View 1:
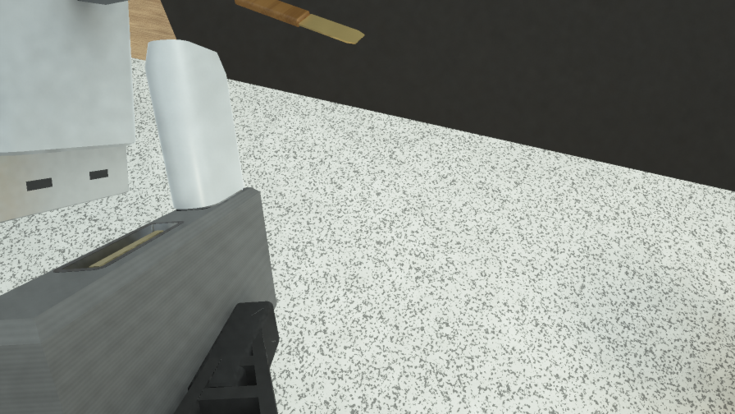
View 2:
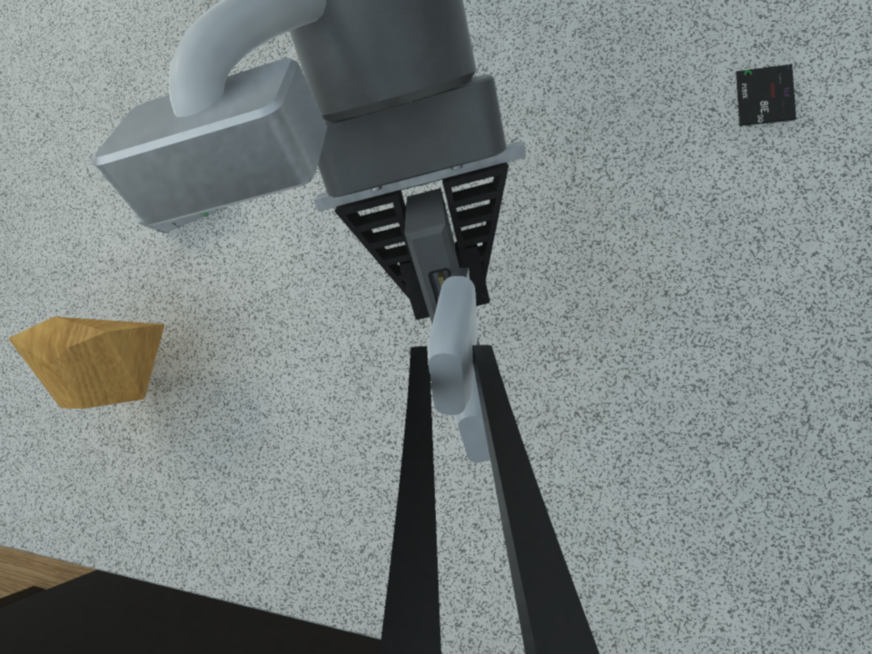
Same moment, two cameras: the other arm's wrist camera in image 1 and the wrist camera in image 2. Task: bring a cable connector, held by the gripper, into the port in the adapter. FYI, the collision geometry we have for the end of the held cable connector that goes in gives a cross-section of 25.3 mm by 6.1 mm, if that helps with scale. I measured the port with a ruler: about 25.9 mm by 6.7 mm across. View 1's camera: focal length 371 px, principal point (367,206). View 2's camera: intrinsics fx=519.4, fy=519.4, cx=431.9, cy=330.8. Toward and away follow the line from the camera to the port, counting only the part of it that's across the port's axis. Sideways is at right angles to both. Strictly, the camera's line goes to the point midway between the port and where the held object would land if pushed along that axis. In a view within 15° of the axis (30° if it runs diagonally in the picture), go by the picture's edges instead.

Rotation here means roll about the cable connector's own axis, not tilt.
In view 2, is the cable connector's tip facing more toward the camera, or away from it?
away

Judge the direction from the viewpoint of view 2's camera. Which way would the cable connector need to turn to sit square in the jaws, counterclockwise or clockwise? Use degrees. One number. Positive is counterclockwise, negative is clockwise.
-5

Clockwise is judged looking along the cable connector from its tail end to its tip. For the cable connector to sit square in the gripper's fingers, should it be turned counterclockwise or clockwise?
clockwise

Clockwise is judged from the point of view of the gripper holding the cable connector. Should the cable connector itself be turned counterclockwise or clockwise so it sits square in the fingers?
clockwise
